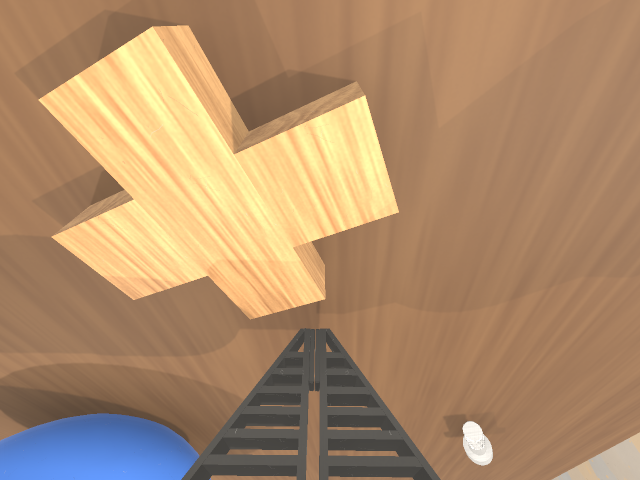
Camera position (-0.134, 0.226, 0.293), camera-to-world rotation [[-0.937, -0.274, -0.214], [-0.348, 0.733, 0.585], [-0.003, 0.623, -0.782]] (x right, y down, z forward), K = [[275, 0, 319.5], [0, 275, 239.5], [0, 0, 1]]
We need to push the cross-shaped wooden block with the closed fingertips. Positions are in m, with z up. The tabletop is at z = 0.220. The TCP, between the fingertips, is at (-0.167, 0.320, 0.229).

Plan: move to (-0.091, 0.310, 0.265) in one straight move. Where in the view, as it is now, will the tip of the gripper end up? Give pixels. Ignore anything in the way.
(9, 384)

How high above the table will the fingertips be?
0.045 m

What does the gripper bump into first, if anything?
Nothing
